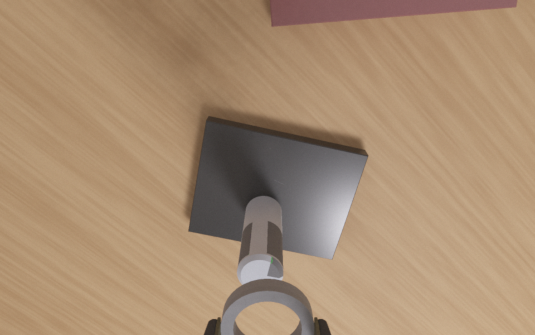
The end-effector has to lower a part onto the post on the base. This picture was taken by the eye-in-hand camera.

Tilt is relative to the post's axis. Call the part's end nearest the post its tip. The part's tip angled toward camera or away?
away
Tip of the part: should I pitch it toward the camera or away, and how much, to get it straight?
Toward, 3.7°
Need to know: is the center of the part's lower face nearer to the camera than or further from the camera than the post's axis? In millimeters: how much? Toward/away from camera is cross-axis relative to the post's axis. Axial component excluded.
nearer, 5.9 mm
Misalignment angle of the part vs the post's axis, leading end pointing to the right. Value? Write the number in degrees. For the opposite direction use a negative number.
-1.0
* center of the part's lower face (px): (267, 315)
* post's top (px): (260, 276)
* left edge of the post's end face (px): (240, 275)
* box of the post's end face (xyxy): [240, 260, 279, 291]
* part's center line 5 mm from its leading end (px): (267, 324)
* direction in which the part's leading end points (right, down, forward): [0.00, -0.34, 0.94]
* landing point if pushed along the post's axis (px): (268, 266)
